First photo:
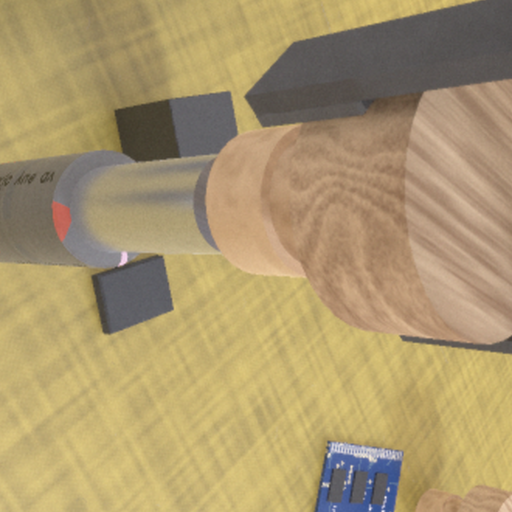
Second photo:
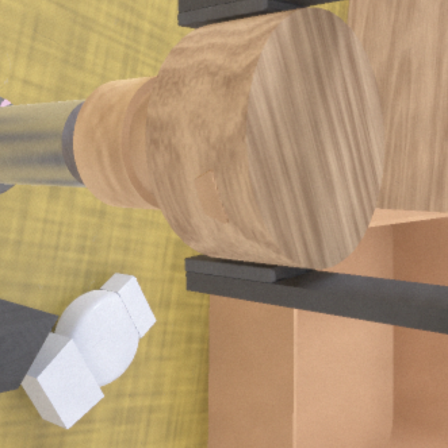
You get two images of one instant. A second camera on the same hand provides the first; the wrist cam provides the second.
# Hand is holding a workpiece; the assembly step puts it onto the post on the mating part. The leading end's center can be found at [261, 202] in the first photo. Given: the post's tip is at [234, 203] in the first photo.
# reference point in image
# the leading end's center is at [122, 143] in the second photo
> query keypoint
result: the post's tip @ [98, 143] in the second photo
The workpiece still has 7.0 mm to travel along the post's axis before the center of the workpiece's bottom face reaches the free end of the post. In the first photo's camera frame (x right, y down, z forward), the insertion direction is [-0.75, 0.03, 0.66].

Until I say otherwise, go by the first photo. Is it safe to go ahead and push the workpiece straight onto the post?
Yes. It's lined up and straight, so push it straight on.
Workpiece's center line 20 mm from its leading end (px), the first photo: [354, 199]
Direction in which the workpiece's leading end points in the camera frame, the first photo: [-0.75, 0.02, 0.66]
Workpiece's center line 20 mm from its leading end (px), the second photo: [203, 141]
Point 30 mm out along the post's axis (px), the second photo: [216, 141]
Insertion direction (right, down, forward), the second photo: [-0.75, 0.02, 0.66]
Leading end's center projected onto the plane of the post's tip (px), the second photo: [98, 144]
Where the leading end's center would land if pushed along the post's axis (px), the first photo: [233, 203]
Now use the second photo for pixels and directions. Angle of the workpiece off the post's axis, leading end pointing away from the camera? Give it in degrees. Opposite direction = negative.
0
